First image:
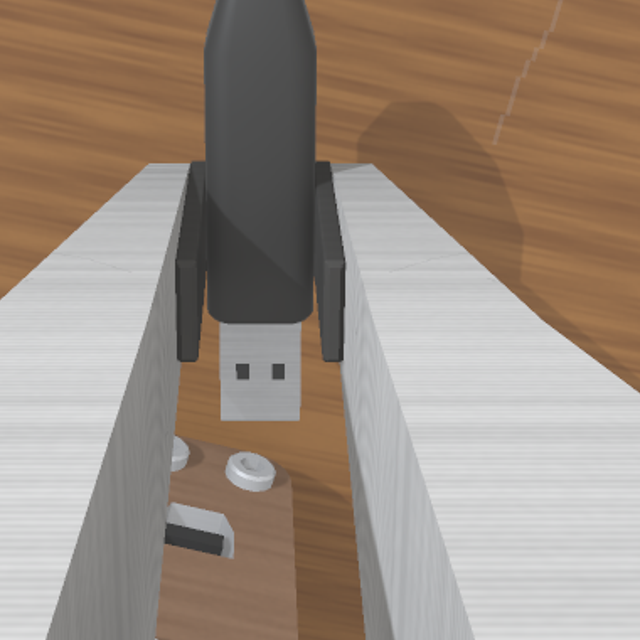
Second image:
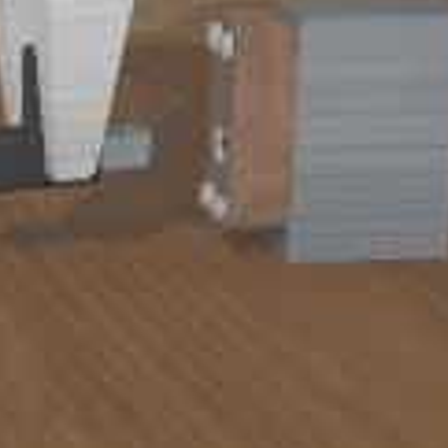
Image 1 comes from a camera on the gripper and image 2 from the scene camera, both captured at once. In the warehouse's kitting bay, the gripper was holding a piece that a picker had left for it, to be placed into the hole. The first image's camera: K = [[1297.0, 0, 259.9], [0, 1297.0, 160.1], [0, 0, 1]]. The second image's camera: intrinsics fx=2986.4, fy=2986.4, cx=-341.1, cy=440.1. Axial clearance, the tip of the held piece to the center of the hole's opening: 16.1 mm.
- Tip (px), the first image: (260, 404)
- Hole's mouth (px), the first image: (196, 528)
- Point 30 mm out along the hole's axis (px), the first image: (268, 279)
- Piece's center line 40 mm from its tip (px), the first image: (260, 25)
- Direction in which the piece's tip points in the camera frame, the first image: [0.00, 0.95, 0.32]
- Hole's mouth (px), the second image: (219, 146)
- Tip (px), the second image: (142, 146)
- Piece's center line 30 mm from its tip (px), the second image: (15, 158)
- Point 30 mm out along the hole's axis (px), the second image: (81, 150)
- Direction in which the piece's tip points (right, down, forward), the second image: [0.95, -0.11, 0.29]
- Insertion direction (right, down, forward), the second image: [1.00, -0.03, 0.05]
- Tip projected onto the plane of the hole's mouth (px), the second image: (216, 144)
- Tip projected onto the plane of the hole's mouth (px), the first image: (221, 533)
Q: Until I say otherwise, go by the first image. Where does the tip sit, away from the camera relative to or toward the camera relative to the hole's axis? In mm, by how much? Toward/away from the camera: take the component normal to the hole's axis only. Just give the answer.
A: Away, 0.6 mm
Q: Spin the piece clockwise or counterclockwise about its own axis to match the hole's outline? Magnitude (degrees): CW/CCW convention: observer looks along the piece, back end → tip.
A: 0°
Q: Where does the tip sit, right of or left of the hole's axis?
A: Right
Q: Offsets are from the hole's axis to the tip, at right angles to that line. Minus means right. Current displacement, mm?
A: -2.8 mm
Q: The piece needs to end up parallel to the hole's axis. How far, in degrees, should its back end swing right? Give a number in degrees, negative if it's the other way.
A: +15
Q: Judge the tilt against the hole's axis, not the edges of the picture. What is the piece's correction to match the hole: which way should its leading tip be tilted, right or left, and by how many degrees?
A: Left, 15 degrees
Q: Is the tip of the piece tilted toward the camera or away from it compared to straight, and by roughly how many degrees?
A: Away from the camera, 2°
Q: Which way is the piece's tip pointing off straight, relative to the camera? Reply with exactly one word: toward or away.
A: away
